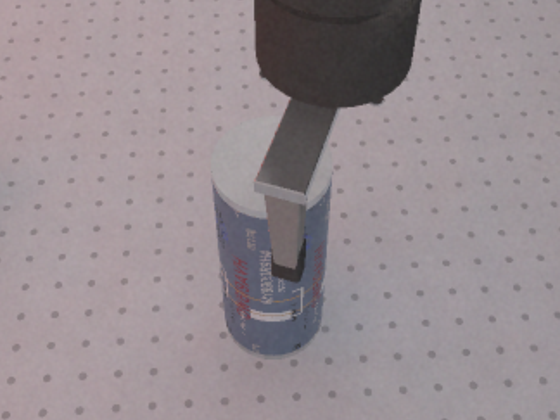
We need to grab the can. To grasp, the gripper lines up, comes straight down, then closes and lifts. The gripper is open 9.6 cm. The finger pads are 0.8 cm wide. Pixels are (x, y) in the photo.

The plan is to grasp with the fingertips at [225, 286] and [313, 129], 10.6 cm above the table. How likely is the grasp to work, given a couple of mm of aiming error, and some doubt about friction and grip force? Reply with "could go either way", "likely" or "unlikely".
likely
